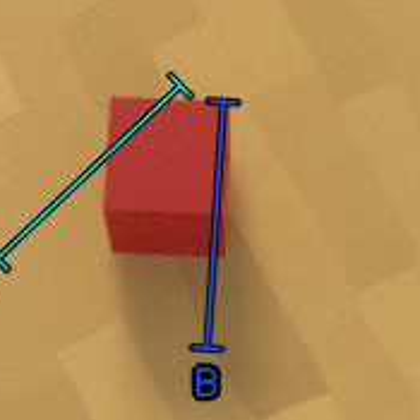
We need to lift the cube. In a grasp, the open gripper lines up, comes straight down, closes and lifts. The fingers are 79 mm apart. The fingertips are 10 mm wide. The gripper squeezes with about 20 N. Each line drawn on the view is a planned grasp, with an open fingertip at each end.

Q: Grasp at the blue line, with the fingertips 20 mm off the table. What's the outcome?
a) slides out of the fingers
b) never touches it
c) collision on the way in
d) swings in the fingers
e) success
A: e
